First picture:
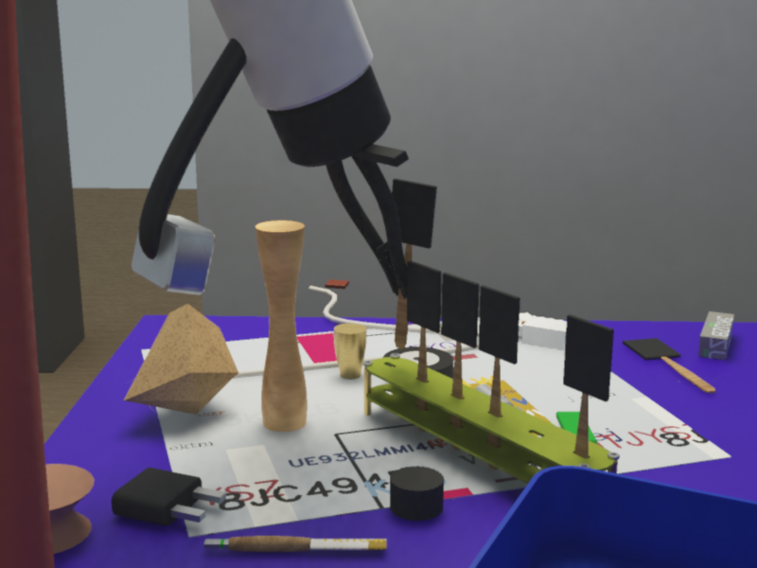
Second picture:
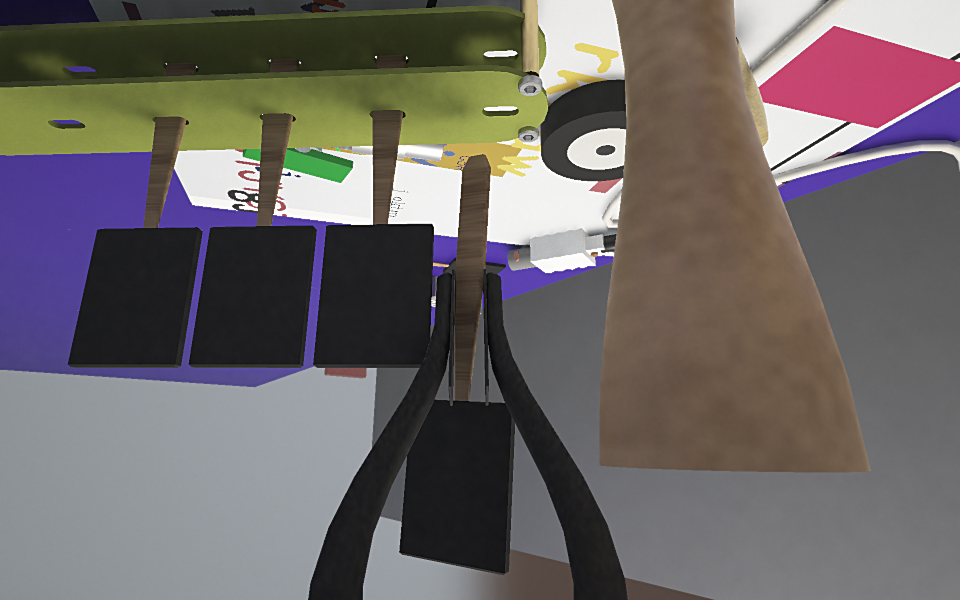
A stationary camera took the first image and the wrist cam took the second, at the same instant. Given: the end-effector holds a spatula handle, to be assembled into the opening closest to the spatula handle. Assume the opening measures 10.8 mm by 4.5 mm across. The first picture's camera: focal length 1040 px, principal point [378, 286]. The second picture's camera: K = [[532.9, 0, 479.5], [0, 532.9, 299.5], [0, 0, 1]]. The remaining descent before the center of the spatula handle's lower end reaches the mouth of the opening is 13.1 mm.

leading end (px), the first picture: [399, 348]
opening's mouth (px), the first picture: [389, 364]
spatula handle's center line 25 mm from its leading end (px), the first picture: [403, 311]
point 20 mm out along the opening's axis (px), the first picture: [390, 336]
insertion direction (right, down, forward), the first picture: [0.00, 0.96, 0.29]
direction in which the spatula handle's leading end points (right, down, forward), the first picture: [-0.08, 0.95, 0.29]
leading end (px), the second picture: [477, 156]
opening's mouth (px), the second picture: [500, 111]
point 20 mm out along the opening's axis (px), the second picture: [500, 172]
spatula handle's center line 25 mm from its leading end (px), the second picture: [472, 237]
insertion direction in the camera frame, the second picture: [0.01, -0.96, 0.27]
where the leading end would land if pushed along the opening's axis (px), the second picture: [477, 117]
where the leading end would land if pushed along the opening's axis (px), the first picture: [399, 366]
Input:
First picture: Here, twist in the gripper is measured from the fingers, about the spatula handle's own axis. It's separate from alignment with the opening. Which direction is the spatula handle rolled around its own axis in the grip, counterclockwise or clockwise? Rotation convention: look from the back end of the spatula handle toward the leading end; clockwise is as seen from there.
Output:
counterclockwise
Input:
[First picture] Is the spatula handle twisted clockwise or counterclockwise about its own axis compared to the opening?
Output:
counterclockwise
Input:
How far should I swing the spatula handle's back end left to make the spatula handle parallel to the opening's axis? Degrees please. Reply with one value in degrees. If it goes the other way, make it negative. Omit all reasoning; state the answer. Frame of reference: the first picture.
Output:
4
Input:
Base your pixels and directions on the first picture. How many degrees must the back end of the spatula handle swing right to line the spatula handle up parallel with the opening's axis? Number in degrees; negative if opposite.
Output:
-4
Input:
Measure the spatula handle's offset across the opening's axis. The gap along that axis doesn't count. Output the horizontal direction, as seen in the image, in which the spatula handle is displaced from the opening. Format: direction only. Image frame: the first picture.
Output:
right
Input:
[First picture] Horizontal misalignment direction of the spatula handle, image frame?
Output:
right
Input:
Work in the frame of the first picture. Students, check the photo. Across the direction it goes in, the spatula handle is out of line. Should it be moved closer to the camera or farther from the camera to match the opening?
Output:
Farther
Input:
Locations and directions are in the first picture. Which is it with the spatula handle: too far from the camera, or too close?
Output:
Too close to the camera, 3.7 mm.
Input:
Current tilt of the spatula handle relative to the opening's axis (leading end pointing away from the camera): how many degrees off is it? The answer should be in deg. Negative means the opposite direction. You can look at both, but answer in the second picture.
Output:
-3
